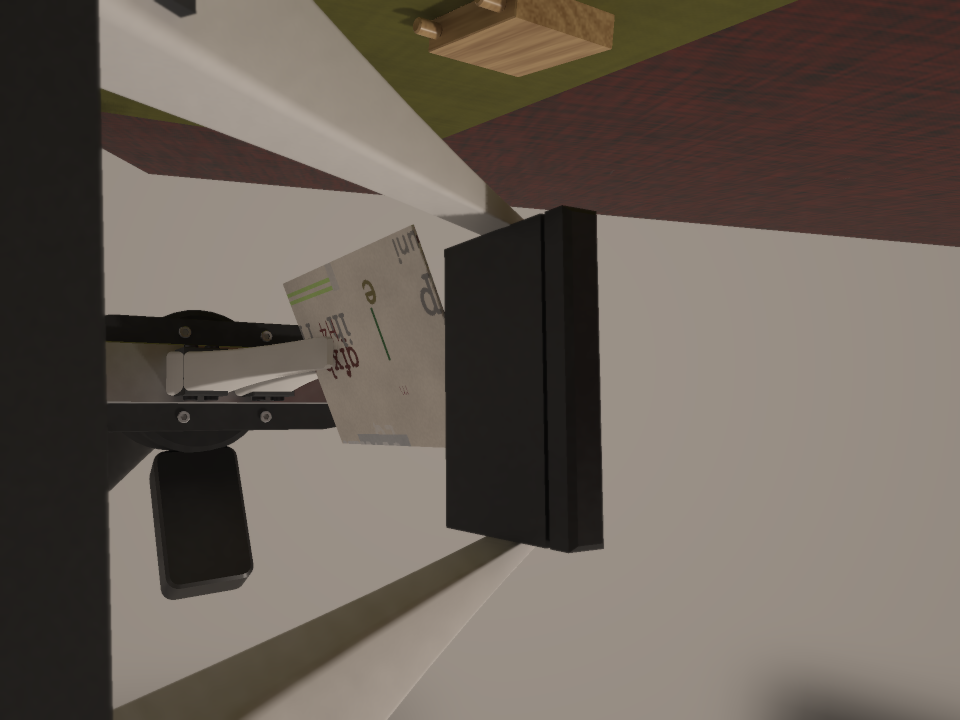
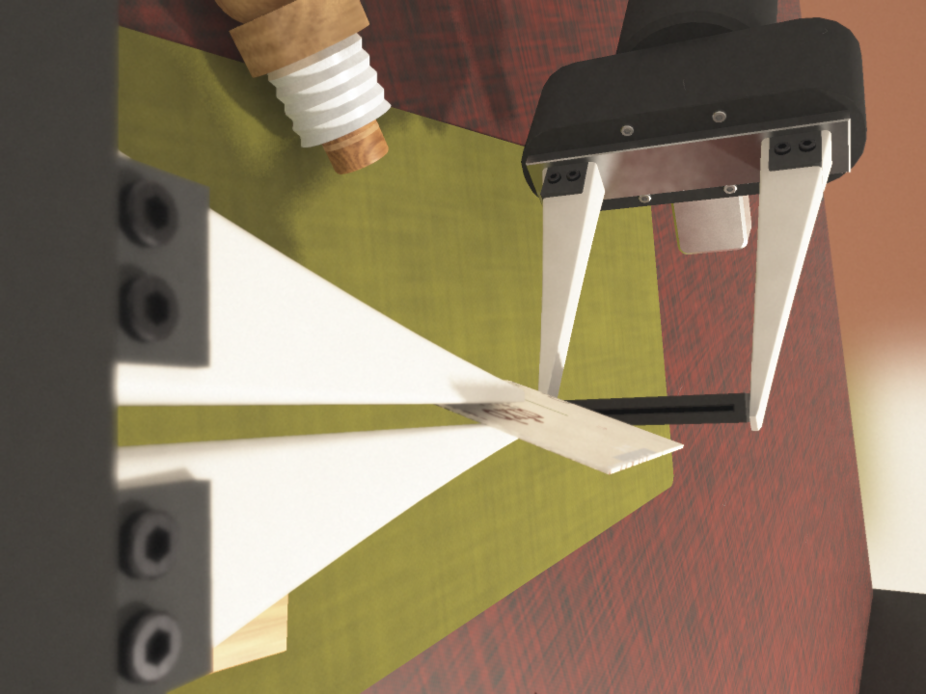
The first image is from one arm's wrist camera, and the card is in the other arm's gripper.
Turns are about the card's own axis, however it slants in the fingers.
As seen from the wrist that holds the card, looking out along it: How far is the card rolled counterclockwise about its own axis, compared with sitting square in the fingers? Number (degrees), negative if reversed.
-21.9
